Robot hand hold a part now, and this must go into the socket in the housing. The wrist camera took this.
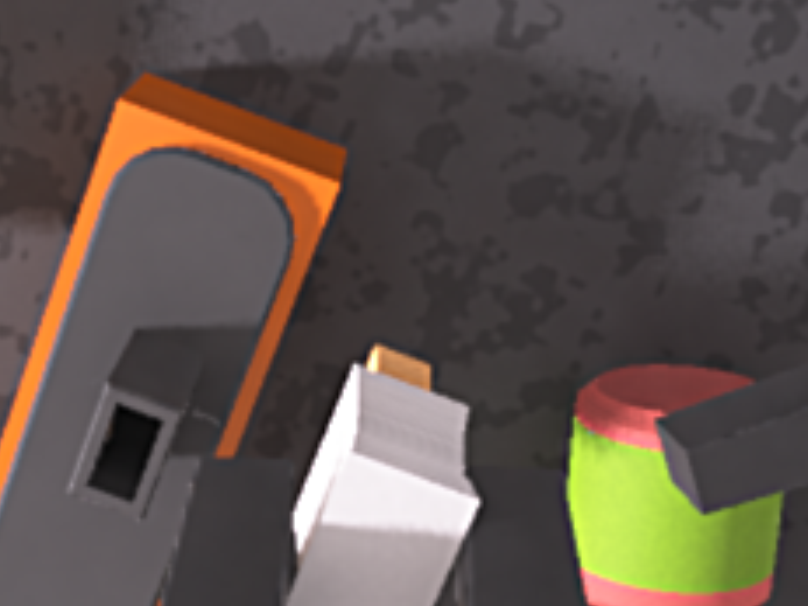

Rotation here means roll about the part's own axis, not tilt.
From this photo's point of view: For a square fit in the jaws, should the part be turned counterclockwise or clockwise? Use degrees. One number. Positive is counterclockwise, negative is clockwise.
19.7
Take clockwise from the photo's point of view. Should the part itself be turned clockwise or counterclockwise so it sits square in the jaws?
Counterclockwise
